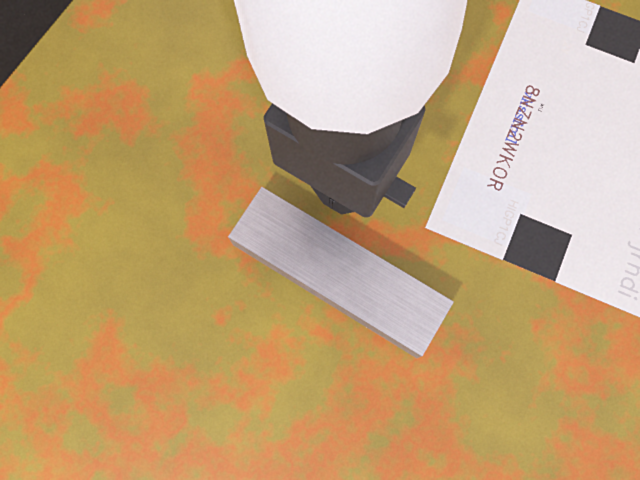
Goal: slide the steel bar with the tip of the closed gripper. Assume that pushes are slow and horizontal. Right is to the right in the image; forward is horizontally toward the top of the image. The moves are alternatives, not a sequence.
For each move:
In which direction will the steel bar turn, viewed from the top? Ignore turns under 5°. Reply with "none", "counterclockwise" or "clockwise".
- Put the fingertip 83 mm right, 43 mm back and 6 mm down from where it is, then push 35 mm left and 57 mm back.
clockwise
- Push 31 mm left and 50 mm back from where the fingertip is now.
counterclockwise
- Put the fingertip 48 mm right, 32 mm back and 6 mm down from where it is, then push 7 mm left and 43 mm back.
clockwise
